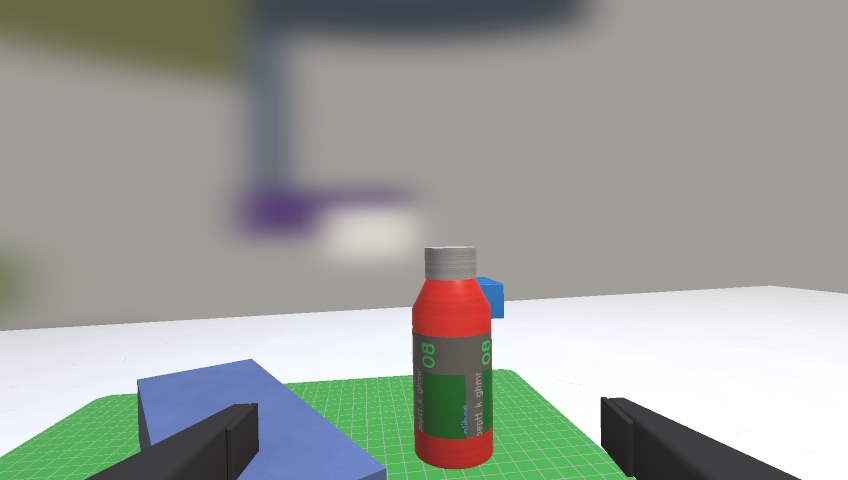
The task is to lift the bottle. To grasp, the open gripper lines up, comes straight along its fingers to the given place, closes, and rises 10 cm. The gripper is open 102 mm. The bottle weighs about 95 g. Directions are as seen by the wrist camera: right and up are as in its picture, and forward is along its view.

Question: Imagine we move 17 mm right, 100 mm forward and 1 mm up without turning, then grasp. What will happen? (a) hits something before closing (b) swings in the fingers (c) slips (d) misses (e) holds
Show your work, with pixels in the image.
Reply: Open fingertips: [364, 342] and [554, 339]
Their height above the table: 59 mm
Way in: clear.
The fingers overlap it by 18 mm from their tips.
Width at the pads: 41 mm
Once gripped, the pads press on it about 10° from head-on.
Weight: about 95 g
Center of mass: [452, 359]
The pads can hold that.
Answer: e

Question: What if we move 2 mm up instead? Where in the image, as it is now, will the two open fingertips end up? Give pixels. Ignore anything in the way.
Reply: [259, 419] and [600, 414]

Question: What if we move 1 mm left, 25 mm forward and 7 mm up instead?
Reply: [283, 375] and [568, 371]

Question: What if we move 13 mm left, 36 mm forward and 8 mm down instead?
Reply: [262, 406] and [528, 401]

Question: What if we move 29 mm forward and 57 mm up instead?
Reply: [290, 237] and [566, 232]

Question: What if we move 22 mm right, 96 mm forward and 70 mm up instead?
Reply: [371, 213] and [564, 210]

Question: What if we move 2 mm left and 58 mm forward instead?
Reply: [305, 368] and [539, 364]
